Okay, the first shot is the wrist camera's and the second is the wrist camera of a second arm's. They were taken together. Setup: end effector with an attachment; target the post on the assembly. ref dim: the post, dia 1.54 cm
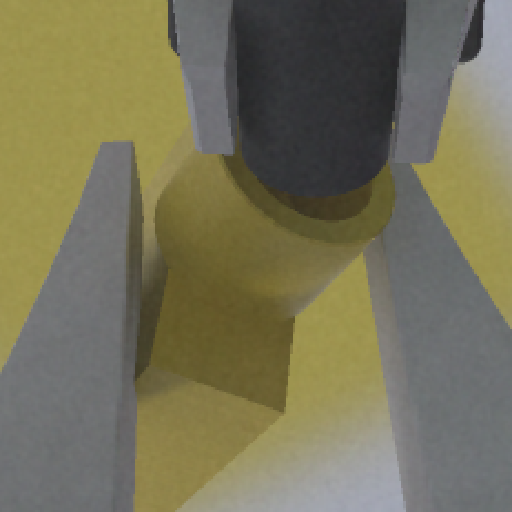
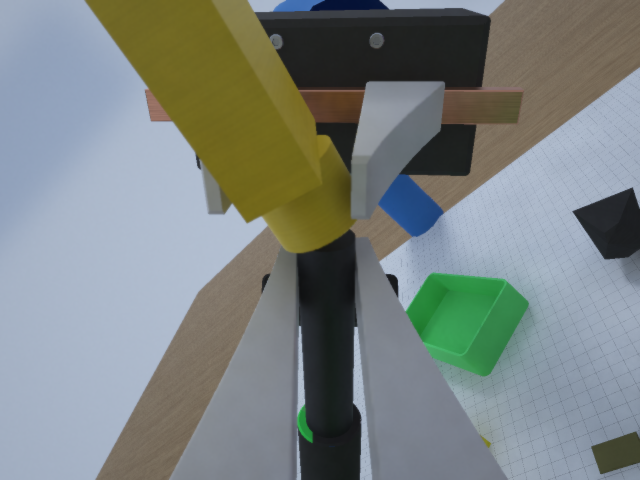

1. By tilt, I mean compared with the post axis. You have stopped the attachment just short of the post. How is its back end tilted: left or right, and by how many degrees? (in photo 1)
Left, 27°

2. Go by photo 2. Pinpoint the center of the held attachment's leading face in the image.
(322, 222)

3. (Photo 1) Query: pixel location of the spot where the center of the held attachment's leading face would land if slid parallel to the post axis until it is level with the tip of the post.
(309, 112)

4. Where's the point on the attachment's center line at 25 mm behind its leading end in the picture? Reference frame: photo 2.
(267, 134)

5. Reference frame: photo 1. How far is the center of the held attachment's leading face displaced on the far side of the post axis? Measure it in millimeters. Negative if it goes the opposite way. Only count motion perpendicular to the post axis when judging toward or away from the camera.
+5

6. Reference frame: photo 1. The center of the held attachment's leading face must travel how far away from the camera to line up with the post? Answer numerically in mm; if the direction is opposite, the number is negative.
-5

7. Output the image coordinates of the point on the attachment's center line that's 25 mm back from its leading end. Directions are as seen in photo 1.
(215, 272)

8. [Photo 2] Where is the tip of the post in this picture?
(325, 237)

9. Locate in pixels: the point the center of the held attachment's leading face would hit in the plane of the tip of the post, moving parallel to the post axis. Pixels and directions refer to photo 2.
(323, 245)

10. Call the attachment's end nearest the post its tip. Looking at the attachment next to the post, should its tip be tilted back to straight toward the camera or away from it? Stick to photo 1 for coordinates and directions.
Its tip should be tilted back away from the camera.

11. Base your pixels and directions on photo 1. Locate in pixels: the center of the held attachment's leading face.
(308, 157)

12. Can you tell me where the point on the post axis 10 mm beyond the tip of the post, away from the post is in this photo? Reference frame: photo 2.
(325, 201)

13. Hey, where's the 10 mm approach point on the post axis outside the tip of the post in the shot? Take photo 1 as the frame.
(312, 209)

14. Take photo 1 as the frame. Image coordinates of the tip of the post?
(314, 142)

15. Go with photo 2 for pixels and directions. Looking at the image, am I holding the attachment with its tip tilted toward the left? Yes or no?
No

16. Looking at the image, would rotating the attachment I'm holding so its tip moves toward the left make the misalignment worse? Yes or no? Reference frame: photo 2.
No
